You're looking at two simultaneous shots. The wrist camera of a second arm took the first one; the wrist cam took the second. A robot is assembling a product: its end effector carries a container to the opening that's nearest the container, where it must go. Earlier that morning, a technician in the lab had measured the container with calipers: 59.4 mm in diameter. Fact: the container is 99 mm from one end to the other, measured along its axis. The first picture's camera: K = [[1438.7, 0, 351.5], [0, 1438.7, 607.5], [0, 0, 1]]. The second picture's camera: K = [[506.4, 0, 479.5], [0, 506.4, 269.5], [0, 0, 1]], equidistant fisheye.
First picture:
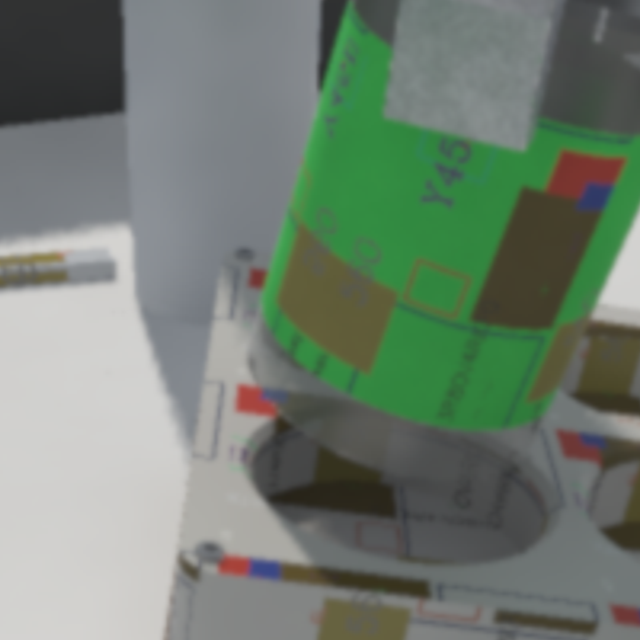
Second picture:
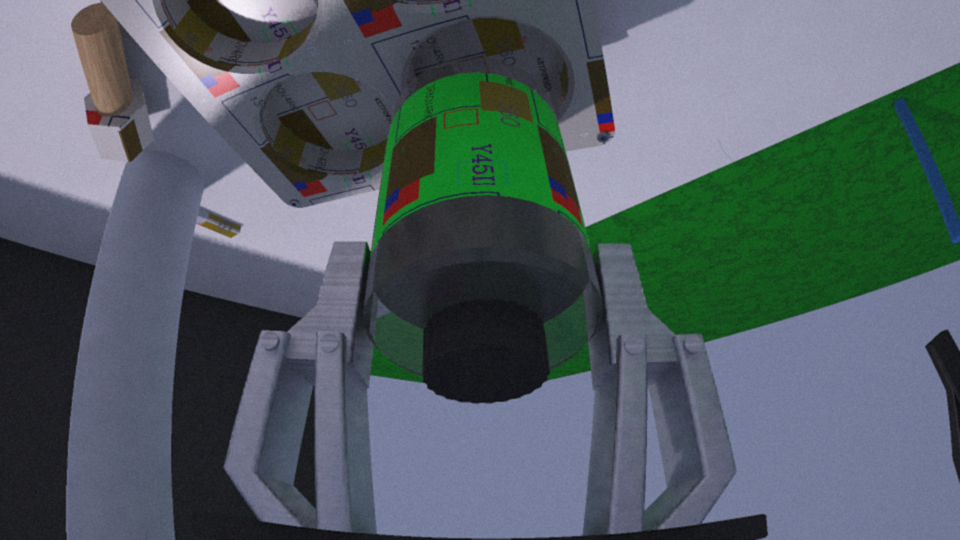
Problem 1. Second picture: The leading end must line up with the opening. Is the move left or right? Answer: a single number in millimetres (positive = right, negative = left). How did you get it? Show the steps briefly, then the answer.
Leading end at (473, 127), opening at (487, 89)
Gap along the axis ≈ 13.9 mm
Pushed straight in, it lands at (474, 102)
Its miss has a component of 13.8 px left
Scale that way ≈ 2.67 px/mm
Offset = 13.8 / 2.67 = 5.2 mm
Answer: +5.2

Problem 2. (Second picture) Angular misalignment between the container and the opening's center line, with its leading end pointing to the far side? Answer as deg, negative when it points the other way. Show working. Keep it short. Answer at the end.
If it were straight, the container would be seen about 44° from end-on
It's seen about 35° from end-on
Its back end leans 44 - 35 = 9° to the near side, so its leading end points to the far side
Answer: +9

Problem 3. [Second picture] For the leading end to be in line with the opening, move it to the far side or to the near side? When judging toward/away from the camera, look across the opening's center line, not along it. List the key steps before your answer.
The second picture: leading end at (473, 127), opening at (487, 89)
The first picture: leading end at (389, 396), opening at (402, 477)
Let g be the gap along the axis, d the offset away from the second picture's camera, and s the offset to the right in the second picture
s ≈ -5.2 mm
In the second picture it looks 13.9 mm out along the axis: 0.63 g + 0.77 d + 0.02 s = 13.9
In the first picture it looks 15.2 mm out along the axis: 0.89 g + 0.07 d - 0.45 s = 15.2
Solving: g = 13.9 mm, d = 6.8 mm
Answer: near side

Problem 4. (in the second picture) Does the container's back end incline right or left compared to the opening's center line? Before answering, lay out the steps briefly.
Leading end at (473, 127)
50 mm back along its center line: (478, 225)
If it were straight, that would be at (470, 242)
The difference has a component of 7.7 px right
At about 3.37 px/mm, that's 7.7 / 3.37 = 2.3 mm
Its back end leans asin(2.3 / 50) = 3° that way, so its leading end points left
Answer: right
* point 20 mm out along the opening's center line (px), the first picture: (421, 386)
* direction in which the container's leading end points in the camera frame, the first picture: [-0.30, 0.75, 0.60]
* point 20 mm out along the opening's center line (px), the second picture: (488, 125)
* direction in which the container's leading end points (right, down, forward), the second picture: [-0.04, -0.77, 0.63]
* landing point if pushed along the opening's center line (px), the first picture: (377, 458)

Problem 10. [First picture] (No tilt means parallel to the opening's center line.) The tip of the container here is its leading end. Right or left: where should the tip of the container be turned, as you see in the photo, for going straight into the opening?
right

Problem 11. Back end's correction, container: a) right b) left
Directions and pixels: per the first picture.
b

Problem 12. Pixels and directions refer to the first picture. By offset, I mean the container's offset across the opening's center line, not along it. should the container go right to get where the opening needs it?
yes

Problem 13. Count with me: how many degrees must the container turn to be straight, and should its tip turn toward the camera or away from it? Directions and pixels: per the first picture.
4 degrees, toward the camera.

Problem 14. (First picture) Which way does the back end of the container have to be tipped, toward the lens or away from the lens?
Away from the lens
